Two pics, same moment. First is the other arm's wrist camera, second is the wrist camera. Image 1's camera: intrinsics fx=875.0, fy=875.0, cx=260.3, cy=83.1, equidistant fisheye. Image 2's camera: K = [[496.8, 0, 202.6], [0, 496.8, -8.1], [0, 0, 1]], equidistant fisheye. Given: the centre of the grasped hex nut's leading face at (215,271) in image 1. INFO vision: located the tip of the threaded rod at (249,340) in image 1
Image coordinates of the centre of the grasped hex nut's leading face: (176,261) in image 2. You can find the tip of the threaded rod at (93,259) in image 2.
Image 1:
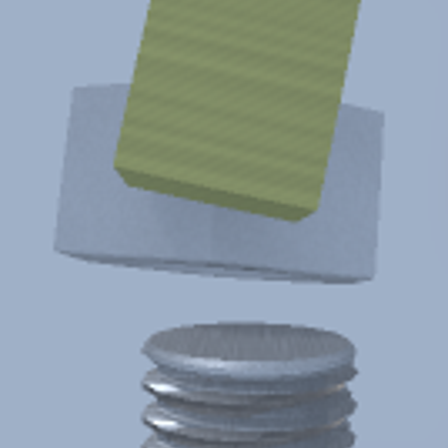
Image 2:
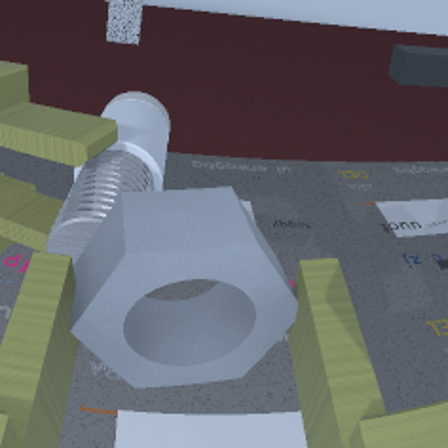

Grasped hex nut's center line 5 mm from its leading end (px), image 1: (219,233)
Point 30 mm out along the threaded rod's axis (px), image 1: (253,65)
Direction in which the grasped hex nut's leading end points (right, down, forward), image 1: [-0.08, 0.96, -0.25]
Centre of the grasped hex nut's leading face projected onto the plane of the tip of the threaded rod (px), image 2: (176,248)
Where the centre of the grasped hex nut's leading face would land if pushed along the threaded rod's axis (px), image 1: (215,311)

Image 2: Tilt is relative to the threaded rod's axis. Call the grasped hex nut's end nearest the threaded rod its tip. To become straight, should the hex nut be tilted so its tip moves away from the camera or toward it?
It should be tilted so its tip moves away from the camera.

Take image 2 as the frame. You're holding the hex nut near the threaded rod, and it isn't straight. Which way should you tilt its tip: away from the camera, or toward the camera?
away

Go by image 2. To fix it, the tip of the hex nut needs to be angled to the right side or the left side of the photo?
It needs to be angled to the right side.

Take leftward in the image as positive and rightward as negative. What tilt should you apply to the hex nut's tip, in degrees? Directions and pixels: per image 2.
-10°

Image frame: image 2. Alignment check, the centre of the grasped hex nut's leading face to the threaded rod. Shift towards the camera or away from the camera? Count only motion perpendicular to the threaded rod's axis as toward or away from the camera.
Away

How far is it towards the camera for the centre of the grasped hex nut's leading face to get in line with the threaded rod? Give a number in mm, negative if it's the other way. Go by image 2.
-7.8

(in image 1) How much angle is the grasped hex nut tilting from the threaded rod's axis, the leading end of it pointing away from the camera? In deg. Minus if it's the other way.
-9

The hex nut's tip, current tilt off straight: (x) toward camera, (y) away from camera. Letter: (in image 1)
x

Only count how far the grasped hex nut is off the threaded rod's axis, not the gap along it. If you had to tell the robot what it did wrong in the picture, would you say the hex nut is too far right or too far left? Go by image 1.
I'd say it's too far left.

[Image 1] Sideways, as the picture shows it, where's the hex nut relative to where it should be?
Too far left
